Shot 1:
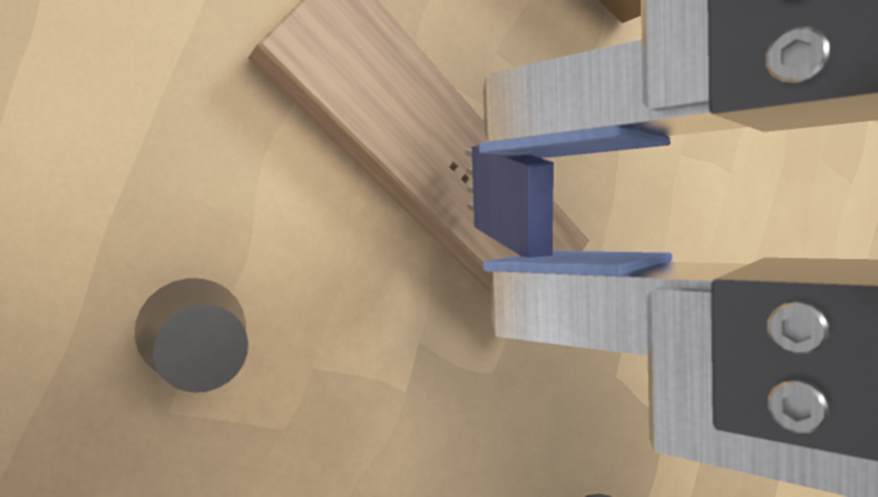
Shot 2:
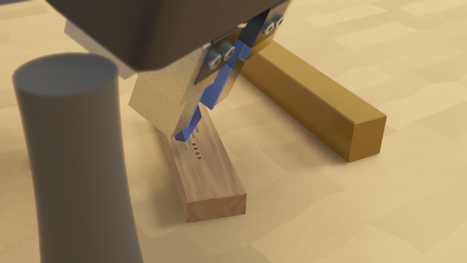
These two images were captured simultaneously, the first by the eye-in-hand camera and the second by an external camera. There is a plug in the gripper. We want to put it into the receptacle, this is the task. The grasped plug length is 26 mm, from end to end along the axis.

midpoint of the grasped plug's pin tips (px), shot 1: (468, 179)
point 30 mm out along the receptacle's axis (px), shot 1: (570, 174)
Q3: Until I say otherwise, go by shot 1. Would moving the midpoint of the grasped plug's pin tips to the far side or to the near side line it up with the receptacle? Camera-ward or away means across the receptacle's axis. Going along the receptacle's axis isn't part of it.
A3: far side
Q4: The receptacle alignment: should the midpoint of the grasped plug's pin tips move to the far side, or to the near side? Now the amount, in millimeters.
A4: far side, 2 mm
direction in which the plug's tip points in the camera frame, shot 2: [0.18, 0.74, 0.65]
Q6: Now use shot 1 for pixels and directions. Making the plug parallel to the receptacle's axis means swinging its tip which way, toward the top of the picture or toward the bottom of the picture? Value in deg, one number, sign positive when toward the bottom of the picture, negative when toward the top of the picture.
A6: 14
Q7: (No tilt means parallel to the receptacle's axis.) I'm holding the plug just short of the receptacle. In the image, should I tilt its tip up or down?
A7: Down
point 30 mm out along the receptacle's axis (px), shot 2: (196, 83)
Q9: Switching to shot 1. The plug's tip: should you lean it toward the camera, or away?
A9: toward
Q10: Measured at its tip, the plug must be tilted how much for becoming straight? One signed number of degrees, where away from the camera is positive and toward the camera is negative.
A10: -7°
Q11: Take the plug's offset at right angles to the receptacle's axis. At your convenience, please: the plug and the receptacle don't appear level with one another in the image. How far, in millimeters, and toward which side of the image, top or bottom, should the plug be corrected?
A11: Toward the bottom, 1 mm
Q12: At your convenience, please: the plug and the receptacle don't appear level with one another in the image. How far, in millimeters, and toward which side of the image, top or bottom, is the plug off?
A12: Toward the top, 1 mm
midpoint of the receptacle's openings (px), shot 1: (471, 185)
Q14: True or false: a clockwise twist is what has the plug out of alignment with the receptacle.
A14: True
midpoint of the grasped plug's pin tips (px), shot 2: (192, 140)
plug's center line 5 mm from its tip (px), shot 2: (189, 131)
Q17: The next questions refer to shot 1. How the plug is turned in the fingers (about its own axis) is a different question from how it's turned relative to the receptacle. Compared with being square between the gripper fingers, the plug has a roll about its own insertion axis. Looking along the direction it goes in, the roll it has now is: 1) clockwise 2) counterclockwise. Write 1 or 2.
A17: 2
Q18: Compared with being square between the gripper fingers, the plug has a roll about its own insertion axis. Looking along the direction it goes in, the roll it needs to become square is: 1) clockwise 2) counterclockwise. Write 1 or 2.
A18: 1
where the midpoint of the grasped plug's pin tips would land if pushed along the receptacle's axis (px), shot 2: (192, 147)
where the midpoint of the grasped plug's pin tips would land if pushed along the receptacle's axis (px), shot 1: (459, 180)
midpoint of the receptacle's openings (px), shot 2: (196, 150)
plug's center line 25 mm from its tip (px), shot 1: (537, 210)
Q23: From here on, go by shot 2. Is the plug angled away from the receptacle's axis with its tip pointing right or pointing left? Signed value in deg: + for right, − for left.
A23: 13
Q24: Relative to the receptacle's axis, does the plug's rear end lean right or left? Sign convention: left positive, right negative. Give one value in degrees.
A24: 13
